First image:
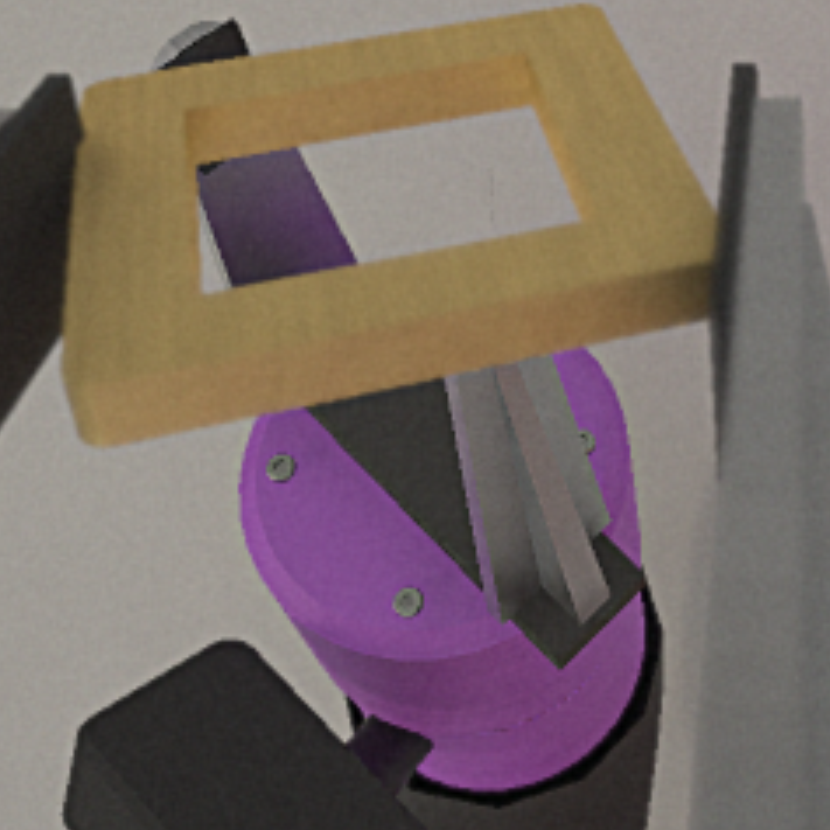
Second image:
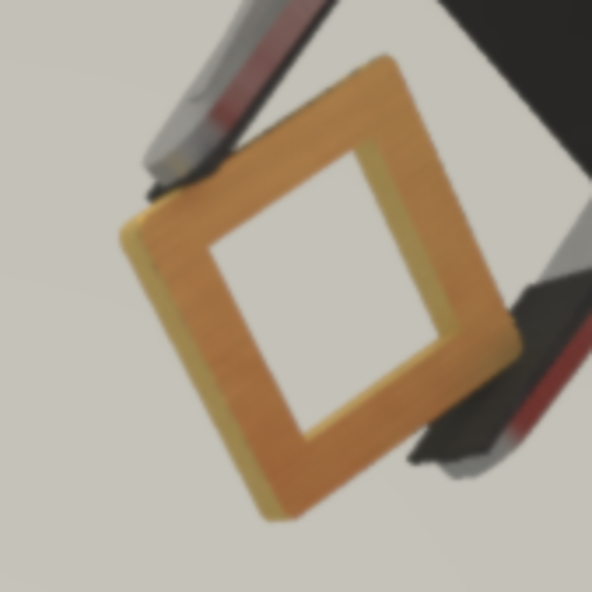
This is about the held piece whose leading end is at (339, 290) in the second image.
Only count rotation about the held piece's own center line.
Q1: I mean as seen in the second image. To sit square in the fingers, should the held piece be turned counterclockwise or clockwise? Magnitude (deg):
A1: counterclockwise, 19 deg
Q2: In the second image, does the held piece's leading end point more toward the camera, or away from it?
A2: toward
